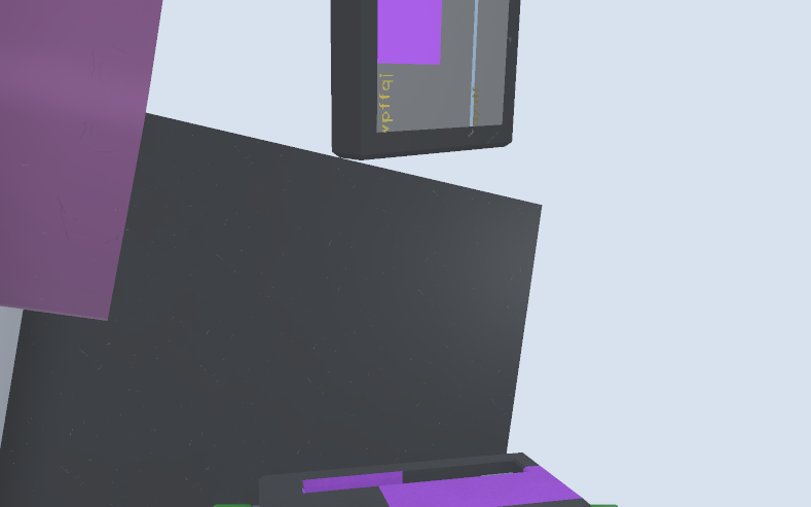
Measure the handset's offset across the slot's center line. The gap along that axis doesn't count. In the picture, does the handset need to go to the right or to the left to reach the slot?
It needs to go to the left.

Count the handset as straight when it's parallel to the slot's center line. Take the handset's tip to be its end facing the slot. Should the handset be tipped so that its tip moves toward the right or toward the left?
Its tip should move toward the right.

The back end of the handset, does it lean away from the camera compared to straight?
No
